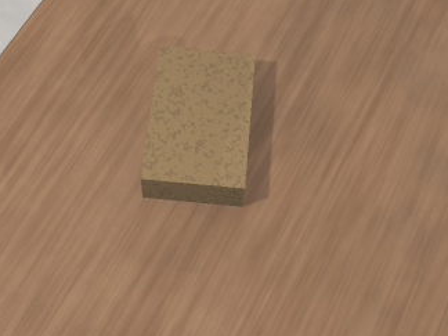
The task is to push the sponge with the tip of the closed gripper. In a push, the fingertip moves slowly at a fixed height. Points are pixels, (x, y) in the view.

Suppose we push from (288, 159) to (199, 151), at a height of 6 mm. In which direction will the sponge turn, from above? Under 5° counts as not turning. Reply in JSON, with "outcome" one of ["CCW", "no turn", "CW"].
{"outcome": "CW"}
